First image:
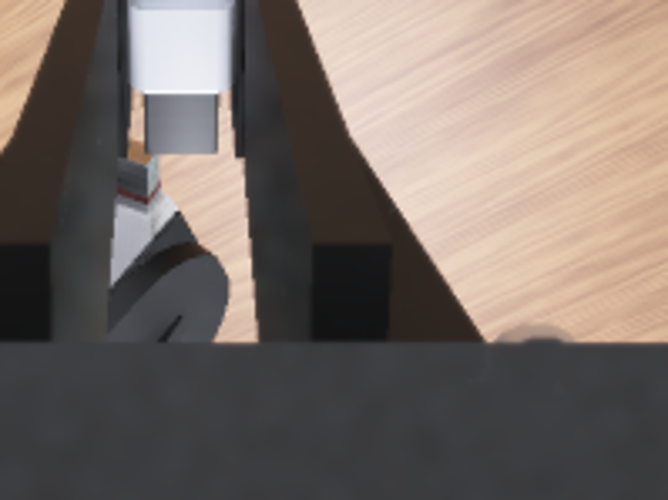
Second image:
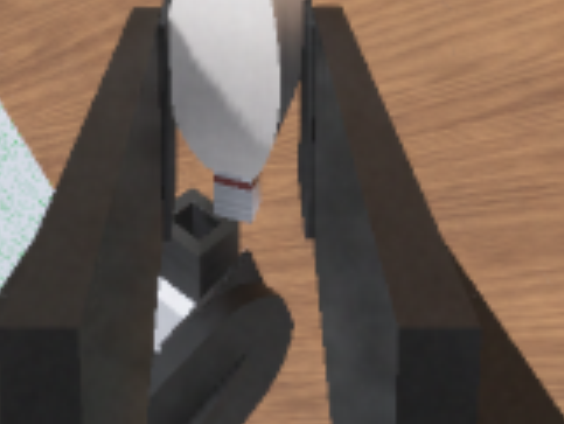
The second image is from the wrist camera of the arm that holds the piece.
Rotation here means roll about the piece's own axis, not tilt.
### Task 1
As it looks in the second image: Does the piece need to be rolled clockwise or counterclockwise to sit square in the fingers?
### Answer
Counterclockwise
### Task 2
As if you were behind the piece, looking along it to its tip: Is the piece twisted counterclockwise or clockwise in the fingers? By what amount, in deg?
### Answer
18 deg clockwise
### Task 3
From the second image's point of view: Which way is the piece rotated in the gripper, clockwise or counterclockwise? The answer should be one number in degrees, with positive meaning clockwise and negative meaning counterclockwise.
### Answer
+18
